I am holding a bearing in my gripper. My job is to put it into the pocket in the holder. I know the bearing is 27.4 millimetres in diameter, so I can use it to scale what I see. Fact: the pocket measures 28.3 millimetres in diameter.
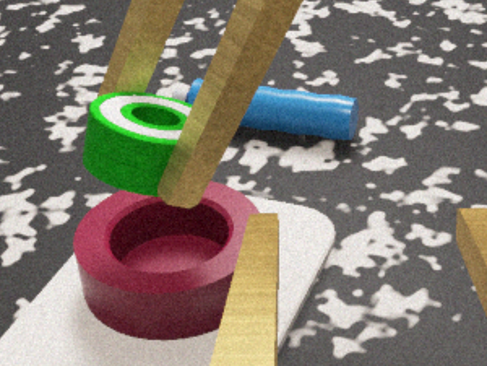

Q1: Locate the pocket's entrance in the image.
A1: (168, 231)

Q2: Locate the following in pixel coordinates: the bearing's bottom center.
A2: (147, 167)

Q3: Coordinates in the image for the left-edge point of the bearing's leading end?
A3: (82, 159)

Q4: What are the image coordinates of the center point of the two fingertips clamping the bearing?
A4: (137, 167)

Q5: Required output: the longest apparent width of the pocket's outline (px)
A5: 121

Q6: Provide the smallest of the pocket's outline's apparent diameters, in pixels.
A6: 71

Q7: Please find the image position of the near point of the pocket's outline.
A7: (174, 268)

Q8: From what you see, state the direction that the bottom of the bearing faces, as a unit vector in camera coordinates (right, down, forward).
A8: [-0.22, 0.87, 0.45]

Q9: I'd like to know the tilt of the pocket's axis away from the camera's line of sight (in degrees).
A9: 53

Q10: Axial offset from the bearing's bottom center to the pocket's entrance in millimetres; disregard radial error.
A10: 22 mm

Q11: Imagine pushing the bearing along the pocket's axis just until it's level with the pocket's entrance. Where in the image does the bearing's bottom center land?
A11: (159, 248)

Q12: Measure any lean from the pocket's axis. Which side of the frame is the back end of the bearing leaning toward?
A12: Right

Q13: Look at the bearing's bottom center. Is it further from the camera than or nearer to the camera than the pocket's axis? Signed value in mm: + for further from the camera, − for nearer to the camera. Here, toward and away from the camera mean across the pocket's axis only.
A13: -6

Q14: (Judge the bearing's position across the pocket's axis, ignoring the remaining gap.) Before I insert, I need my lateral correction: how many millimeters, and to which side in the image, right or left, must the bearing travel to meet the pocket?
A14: 3 mm, right

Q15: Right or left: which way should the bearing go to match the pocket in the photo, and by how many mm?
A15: Right, 3 mm

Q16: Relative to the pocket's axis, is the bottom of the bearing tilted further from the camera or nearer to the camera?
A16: Nearer

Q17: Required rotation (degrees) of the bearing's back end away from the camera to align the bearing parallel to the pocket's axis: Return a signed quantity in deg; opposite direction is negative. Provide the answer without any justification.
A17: -8
